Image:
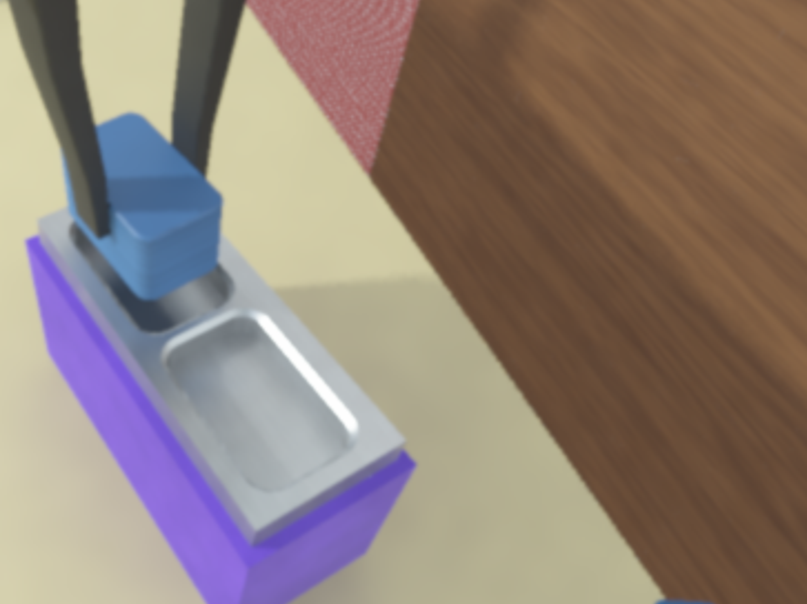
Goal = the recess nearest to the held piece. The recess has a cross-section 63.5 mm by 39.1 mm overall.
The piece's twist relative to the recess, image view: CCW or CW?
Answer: CCW

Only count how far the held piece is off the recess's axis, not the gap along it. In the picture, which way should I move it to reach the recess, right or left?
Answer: right

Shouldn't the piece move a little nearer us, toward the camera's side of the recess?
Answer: Yes

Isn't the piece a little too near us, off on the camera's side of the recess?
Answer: No

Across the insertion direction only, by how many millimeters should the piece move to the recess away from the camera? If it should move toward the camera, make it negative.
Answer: -5.2 mm
